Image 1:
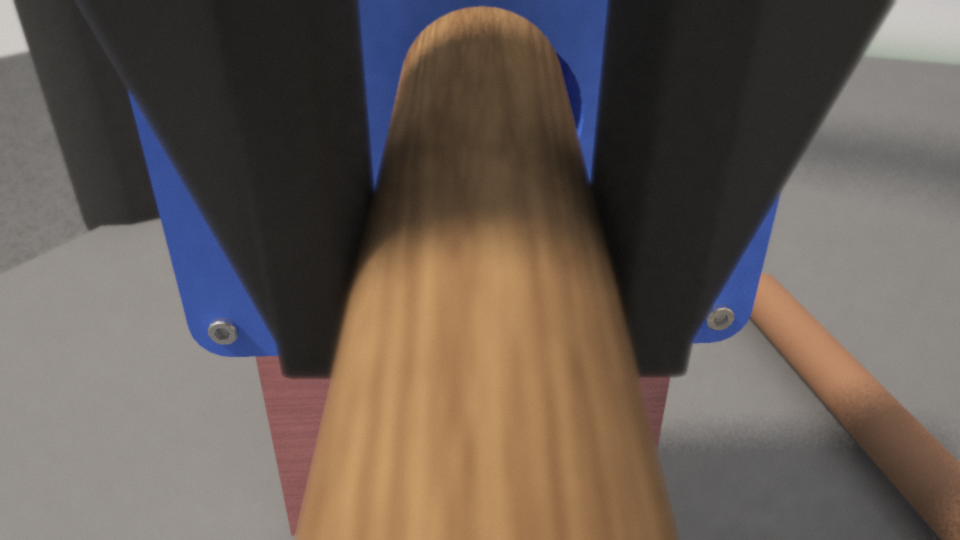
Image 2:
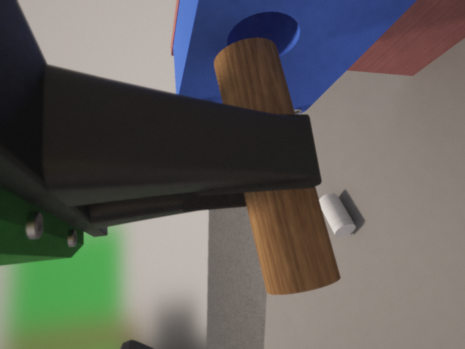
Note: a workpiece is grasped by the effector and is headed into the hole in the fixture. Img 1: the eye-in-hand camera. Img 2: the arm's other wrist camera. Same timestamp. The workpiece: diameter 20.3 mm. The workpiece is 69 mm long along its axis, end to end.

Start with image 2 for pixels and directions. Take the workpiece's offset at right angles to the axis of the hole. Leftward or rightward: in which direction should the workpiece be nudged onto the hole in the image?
Rightward
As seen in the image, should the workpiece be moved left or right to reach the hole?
Right
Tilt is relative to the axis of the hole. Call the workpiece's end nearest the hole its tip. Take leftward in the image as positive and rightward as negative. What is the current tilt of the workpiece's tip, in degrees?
6°
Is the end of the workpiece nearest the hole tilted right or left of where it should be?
left
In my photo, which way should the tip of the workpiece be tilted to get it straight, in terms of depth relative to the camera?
Away from the camera
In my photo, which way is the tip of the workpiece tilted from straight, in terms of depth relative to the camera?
Toward the camera
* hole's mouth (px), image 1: (500, 119)
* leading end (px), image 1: (481, 89)
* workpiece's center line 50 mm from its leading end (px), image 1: (484, 389)
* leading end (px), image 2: (245, 58)
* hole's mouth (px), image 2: (263, 39)
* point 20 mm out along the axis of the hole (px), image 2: (271, 96)
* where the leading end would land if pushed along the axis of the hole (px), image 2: (243, 44)
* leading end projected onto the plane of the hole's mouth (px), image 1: (479, 78)
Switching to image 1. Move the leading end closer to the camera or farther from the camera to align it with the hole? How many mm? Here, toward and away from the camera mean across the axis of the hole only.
farther, 6 mm
